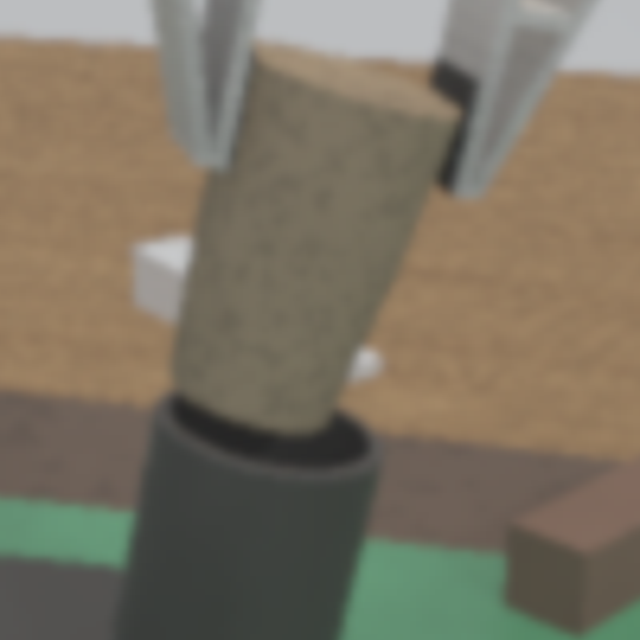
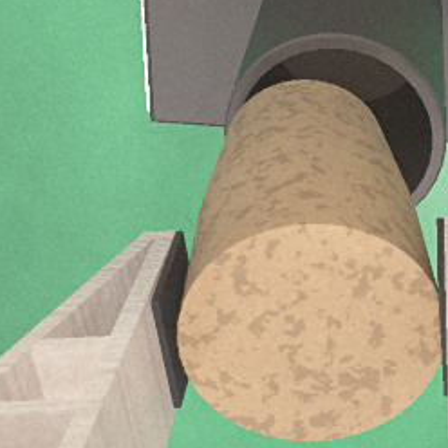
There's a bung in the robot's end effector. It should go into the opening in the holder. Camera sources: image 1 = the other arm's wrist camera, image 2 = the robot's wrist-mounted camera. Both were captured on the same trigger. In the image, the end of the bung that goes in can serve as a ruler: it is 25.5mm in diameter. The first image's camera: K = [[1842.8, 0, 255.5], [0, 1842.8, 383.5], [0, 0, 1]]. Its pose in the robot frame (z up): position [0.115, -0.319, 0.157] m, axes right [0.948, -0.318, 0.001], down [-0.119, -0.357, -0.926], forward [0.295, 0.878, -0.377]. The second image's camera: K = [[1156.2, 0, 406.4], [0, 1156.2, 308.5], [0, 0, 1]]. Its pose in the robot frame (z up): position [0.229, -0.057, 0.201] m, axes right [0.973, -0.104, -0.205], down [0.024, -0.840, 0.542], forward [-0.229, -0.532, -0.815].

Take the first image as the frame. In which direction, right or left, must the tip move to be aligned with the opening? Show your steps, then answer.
Tip at (248, 394), opening at (270, 425)
Gap along the axis ≈ 3.8 mm
Pushed straight in, it lands at (242, 422)
Its miss has a component of 27.9 px left
Scale that way ≈ 7.99 px/mm
Offset = 27.9 / 7.99 = 3.5 mm
Final answer: right
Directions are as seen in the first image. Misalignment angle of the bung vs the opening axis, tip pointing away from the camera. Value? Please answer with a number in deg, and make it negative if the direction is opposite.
-2
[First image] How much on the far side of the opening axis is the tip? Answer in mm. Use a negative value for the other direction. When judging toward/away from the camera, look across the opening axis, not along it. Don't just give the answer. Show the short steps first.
The first image: tip at (248, 394), opening at (270, 425)
The second image: tip at (305, 154), opening at (335, 141)
Let g be the gap along the axis, d the offset away from the first image's camera, and s the offset to the right in the first image
s ≈ -3.5 mm
In the first image it looks 3.1 mm out along the axis: 0.93 g + 0.36 d = 3.1
In the second image it looks 2.3 mm out along the axis: 0.45 g - 0.89 d + 0.12 s = 2.3
Solving: g = 3.8 mm, d = -1.1 mm
Final answer: -1.1
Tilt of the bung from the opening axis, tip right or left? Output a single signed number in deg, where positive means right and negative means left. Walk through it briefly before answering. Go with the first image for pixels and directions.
Tip at (248, 394)
30 mm back along its center line: (321, 167)
If it were straight, that would be at (297, 162)
The difference has a component of 25.1 px right
At about 8.42 px/mm, that's 25.1 / 8.42 = 3.0 mm
Its back end leans asin(3.0 / 30) = 6° that way, so its tip points left
Final answer: -6
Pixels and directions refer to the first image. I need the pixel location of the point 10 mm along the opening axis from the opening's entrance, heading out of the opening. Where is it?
(286, 351)
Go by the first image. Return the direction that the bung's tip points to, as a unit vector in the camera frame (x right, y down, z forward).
[-0.29, 0.90, 0.32]
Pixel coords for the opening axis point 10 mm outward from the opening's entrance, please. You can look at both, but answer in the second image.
(330, 176)
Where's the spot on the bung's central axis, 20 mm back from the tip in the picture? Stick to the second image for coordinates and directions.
(308, 232)
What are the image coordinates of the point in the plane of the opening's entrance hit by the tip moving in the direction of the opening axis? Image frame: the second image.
(307, 141)
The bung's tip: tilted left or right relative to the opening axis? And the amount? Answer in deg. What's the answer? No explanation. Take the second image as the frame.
6 deg left
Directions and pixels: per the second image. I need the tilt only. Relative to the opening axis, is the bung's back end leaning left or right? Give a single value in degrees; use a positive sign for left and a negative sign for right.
-6
